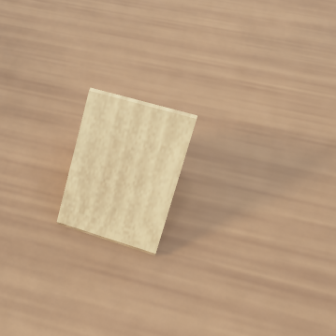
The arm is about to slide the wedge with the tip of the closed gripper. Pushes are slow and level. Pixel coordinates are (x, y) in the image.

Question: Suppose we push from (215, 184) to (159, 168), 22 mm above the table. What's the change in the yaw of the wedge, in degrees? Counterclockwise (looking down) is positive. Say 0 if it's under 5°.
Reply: 0

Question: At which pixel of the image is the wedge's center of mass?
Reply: (126, 167)

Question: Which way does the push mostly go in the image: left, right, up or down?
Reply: left
